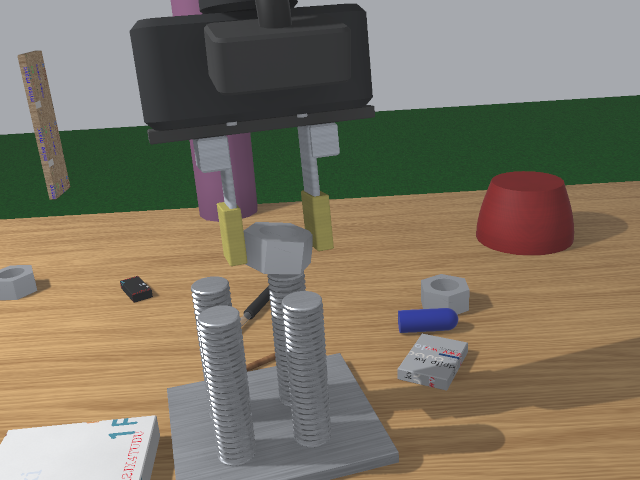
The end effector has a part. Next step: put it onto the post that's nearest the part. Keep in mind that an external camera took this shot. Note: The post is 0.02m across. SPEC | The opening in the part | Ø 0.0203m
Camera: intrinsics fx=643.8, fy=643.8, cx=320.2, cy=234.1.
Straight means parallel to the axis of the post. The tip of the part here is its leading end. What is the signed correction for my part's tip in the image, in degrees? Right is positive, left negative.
10.4°

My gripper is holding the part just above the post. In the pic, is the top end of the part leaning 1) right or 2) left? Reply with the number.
1

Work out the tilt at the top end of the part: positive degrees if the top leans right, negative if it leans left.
+10.4°

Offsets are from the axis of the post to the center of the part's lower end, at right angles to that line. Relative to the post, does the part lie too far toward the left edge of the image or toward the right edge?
It lies too far toward the left edge.

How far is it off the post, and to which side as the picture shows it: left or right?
5 mm to the left

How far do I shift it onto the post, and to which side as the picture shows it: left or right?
5 mm to the right

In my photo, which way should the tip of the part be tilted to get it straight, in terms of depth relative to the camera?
Away from the camera
